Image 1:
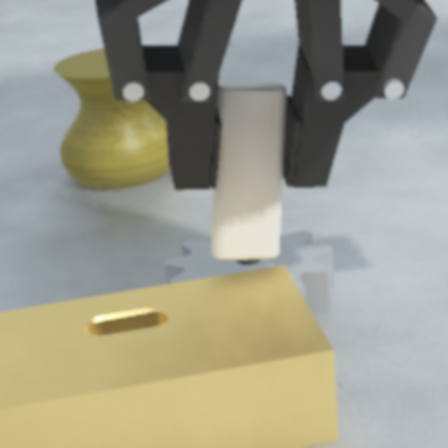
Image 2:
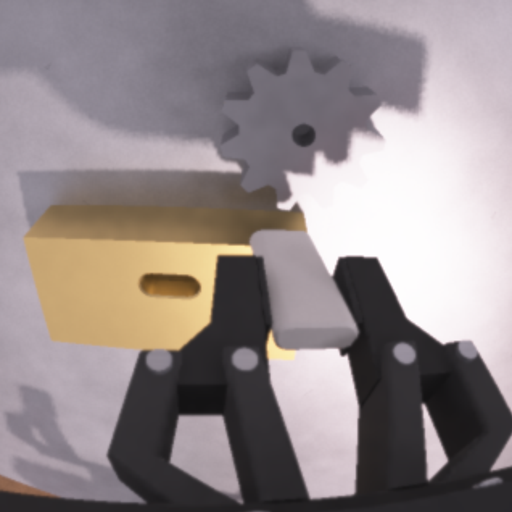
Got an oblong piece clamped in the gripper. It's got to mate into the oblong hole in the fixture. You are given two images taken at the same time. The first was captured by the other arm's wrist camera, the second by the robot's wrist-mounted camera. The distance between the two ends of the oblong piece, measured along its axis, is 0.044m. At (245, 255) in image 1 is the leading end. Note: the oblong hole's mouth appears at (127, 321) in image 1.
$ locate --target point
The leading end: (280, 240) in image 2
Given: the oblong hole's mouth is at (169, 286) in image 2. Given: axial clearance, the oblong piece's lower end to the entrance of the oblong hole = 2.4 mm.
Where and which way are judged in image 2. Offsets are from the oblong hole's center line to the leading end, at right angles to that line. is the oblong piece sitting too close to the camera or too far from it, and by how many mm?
too close to the camera, 23.3 mm
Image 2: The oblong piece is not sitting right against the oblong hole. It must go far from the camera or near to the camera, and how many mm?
Far from the camera, by 23.3 mm.
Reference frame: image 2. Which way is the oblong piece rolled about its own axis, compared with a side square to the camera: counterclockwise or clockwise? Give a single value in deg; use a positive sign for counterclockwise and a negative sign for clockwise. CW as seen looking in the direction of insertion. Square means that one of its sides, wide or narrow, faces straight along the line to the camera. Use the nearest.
-25
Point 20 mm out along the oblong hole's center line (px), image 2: (156, 328)
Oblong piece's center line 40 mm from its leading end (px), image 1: (250, 101)
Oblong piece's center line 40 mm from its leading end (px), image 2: (313, 326)
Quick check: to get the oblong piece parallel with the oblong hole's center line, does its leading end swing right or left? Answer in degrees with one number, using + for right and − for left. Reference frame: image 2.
+7
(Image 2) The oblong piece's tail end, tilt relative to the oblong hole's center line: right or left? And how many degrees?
Right, 7°
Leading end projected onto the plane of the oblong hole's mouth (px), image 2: (280, 236)
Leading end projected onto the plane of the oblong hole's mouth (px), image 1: (245, 264)
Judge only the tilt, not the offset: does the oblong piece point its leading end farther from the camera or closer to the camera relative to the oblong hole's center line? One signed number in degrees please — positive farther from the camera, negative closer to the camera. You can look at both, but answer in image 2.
+5
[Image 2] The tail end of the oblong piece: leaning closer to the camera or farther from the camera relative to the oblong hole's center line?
Closer
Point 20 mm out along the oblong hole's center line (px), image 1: (116, 245)
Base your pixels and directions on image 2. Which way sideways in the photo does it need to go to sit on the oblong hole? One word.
left
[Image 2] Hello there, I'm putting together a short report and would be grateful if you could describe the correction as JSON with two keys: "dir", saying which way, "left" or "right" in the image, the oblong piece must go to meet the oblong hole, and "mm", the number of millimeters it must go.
{"dir": "left", "mm": 30.6}
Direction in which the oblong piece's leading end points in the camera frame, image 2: [0.00, -0.50, 0.86]
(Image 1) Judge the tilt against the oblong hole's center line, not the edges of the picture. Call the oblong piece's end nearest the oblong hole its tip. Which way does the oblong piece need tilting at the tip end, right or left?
Right
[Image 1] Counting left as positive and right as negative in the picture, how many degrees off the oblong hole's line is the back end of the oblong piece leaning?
-7°
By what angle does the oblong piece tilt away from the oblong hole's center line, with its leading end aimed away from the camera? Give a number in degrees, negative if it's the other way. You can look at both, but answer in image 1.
-6
